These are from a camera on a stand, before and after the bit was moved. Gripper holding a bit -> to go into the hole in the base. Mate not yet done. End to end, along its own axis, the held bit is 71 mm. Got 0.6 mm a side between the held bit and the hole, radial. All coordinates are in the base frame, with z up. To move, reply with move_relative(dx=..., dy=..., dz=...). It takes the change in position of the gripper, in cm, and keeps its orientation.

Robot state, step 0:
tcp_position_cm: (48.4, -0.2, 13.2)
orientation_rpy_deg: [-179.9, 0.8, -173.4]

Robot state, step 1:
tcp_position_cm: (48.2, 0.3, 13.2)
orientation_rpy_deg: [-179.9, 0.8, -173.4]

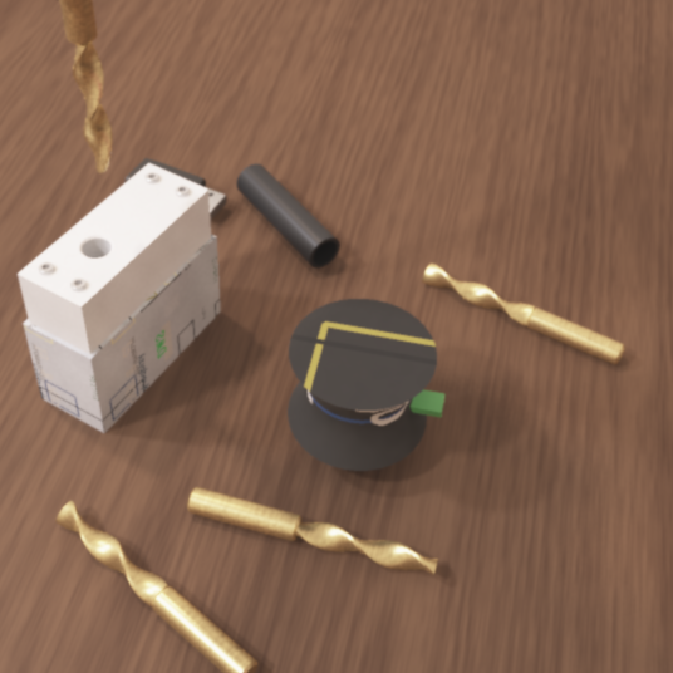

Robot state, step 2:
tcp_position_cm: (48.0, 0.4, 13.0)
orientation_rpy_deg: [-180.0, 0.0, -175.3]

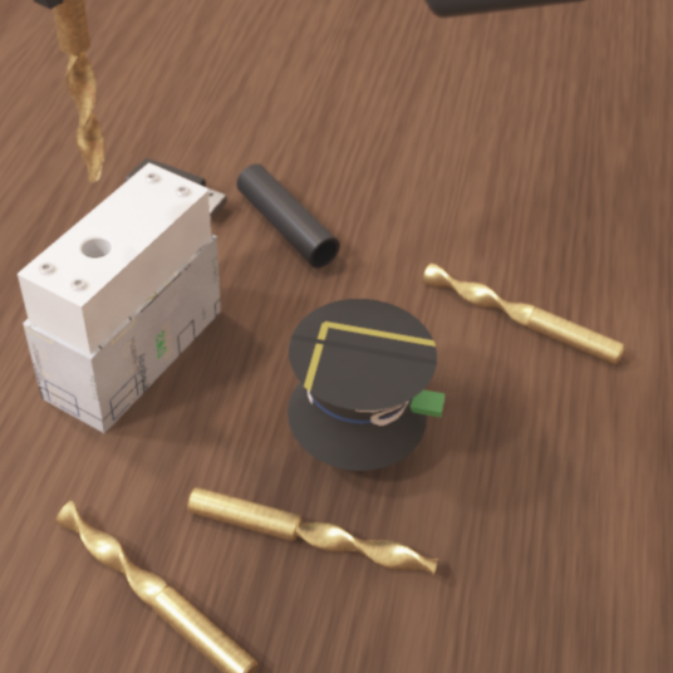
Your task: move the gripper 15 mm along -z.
move_relative(dx=0.0, dy=0.0, dz=-1.5)
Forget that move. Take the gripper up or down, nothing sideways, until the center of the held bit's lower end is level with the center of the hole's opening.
move_relative(dx=0.0, dy=0.0, dz=-2.3)
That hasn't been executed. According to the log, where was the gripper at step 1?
(48.2, 0.3, 13.2)
